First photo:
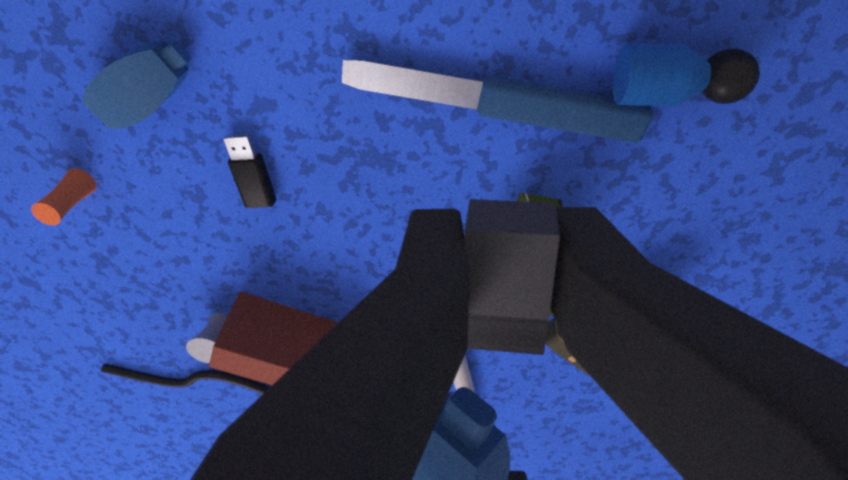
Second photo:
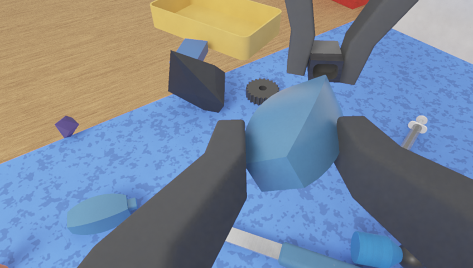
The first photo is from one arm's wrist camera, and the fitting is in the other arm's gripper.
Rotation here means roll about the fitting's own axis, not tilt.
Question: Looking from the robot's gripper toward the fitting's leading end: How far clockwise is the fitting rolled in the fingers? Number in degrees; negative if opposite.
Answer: -31
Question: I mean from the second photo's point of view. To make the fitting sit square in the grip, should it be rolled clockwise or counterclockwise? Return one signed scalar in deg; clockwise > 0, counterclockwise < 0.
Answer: 31
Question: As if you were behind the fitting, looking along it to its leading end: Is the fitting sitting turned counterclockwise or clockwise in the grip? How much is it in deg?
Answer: Counterclockwise, 31°
